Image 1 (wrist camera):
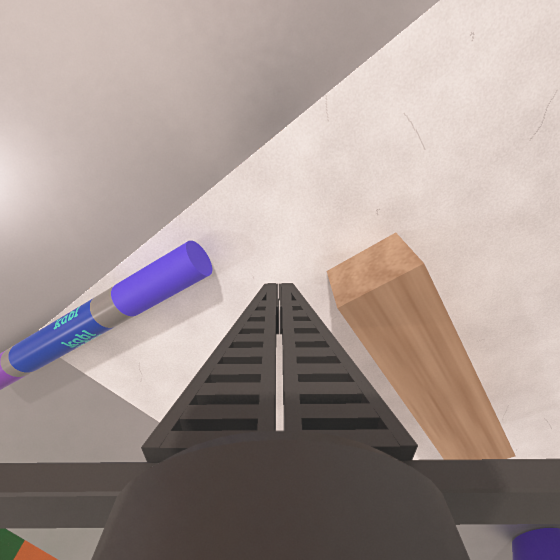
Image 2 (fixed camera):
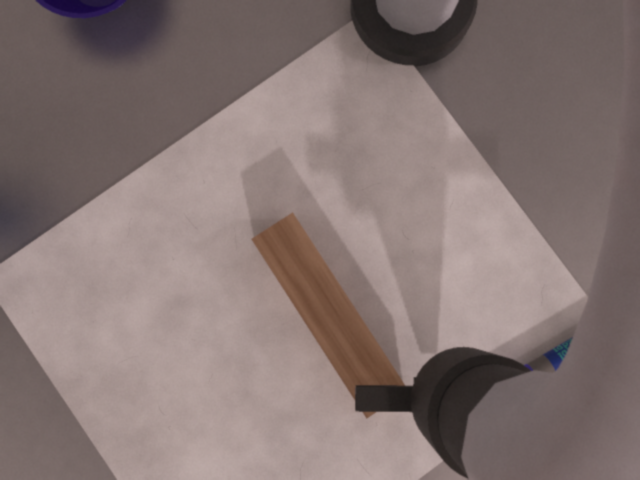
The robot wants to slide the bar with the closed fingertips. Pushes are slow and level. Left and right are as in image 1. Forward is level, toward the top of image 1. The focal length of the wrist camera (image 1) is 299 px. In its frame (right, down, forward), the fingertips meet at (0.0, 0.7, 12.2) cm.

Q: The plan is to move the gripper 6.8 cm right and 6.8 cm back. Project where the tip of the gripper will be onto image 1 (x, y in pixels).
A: (408, 404)

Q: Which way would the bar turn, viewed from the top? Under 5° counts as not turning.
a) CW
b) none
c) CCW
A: b
